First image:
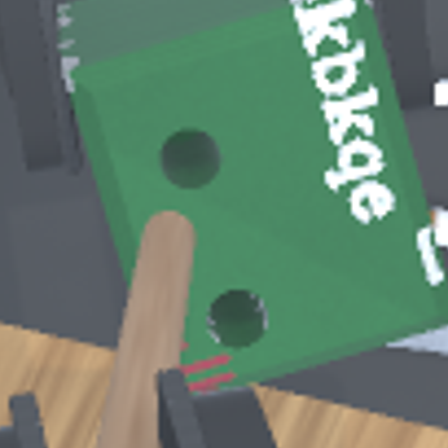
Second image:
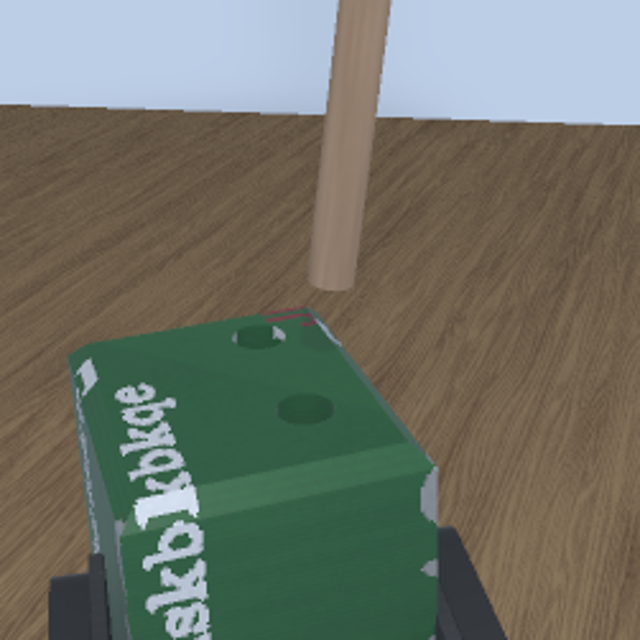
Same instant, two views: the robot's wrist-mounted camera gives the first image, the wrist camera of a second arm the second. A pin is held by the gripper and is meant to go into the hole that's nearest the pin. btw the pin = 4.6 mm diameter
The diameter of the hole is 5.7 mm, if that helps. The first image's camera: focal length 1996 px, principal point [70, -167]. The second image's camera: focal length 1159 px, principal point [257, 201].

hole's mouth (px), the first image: [190, 159]
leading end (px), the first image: [169, 236]
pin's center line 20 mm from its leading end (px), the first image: [155, 312]
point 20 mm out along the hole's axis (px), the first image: [213, 226]
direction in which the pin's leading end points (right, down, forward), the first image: [0.10, -0.09, 0.99]
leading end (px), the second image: [330, 280]
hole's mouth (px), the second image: [305, 408]
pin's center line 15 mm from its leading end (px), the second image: [348, 132]
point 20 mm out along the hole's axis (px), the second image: [297, 217]
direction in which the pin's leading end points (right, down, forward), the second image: [-0.09, 0.92, 0.38]
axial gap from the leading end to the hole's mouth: 12 mm
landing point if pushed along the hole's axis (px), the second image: [333, 389]
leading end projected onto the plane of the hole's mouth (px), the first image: [158, 196]
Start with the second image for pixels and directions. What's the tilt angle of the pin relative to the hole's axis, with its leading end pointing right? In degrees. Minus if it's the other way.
-8
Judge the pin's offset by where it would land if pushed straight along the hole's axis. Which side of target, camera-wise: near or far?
Far.
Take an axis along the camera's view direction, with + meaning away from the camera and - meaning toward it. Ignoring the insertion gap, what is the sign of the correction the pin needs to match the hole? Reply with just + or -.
-
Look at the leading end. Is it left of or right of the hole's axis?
right
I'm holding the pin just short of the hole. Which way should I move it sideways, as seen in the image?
Left.
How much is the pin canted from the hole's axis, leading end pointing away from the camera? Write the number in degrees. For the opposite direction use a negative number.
1
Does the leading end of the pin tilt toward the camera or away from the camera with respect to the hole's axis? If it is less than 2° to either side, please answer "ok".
ok
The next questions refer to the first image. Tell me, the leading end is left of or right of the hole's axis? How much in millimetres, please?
4 mm left
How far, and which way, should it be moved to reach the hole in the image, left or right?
4 mm right
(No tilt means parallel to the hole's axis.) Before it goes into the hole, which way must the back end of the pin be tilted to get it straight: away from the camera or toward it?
The back end must be tilted 4° away from the camera.
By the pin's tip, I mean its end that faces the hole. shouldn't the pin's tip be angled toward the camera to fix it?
yes
